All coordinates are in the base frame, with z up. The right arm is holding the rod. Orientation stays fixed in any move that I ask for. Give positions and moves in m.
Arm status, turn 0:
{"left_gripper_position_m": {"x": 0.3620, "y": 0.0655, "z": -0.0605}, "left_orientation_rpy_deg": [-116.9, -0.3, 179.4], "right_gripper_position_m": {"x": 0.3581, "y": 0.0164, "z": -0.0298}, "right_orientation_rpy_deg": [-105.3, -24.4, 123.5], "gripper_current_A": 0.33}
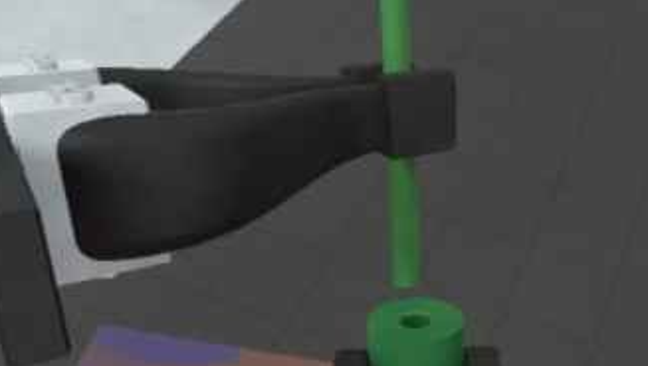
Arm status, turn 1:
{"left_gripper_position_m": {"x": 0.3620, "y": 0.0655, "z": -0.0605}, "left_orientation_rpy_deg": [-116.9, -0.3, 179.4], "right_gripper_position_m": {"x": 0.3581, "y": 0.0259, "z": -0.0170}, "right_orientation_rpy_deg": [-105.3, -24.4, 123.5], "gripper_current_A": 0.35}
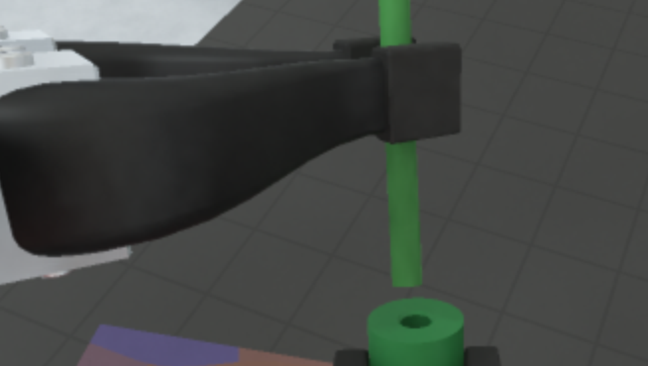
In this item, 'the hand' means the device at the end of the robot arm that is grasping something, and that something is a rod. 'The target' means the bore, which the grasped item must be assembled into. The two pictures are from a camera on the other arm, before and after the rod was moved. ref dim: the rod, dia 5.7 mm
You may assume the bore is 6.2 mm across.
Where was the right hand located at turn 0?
{"x": 0.3581, "y": 0.0164, "z": -0.0298}
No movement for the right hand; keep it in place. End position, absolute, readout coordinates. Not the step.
{"x": 0.3581, "y": 0.0259, "z": -0.0170}
